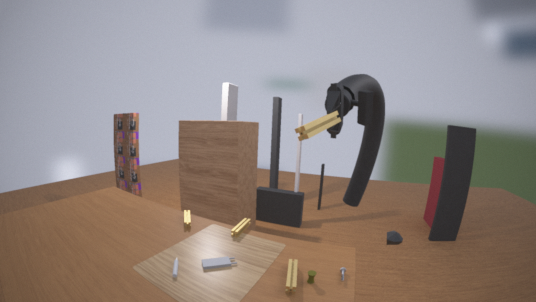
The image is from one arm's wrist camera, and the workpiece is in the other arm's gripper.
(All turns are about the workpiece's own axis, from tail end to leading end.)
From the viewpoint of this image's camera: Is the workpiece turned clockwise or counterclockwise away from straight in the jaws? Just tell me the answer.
counterclockwise
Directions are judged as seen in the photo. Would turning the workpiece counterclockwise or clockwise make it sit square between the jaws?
clockwise
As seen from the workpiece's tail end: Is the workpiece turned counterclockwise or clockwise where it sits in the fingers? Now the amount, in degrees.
26° clockwise
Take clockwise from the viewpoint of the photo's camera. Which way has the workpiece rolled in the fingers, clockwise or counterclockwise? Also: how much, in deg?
26° counterclockwise
